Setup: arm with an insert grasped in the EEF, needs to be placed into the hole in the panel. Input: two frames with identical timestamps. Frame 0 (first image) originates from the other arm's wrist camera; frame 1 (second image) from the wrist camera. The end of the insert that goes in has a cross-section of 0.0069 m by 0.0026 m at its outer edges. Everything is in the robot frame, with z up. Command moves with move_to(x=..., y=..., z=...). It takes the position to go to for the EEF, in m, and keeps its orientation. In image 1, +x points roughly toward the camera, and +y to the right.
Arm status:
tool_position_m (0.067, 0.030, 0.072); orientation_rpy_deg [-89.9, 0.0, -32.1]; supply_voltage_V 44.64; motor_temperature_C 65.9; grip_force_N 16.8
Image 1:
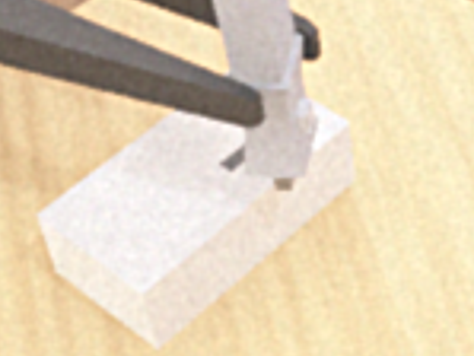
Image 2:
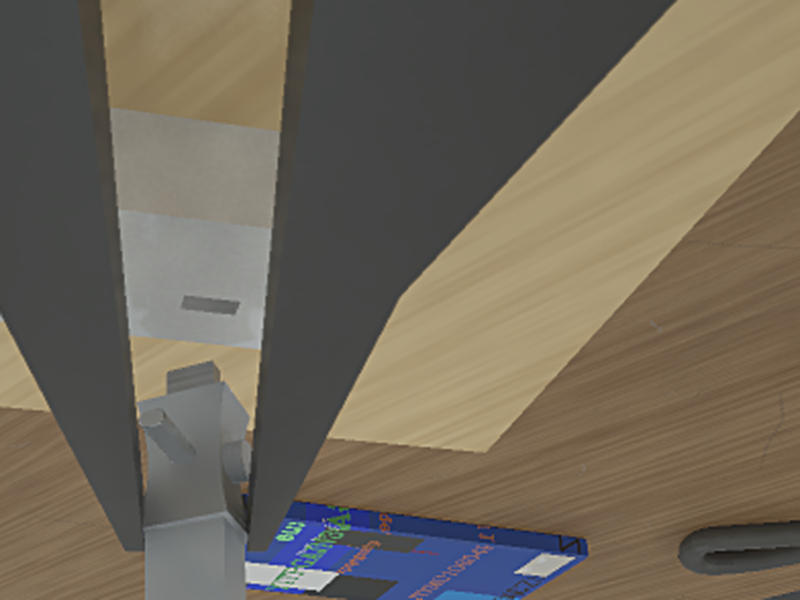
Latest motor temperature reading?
65.9 C
